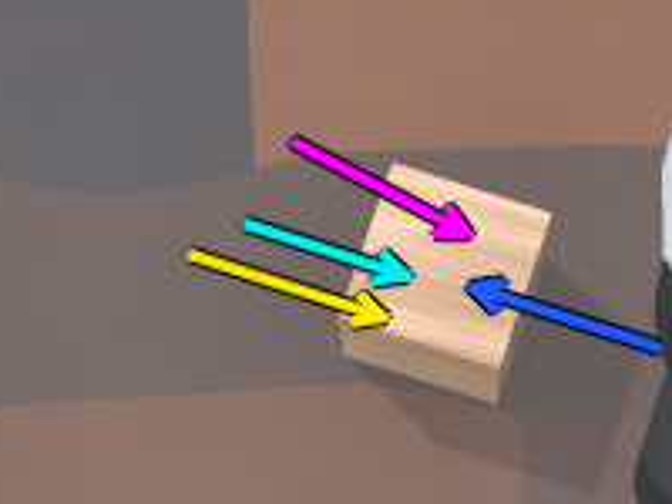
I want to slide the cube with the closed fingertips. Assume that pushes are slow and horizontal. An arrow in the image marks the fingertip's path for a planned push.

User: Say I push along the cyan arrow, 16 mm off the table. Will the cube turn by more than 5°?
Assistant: No
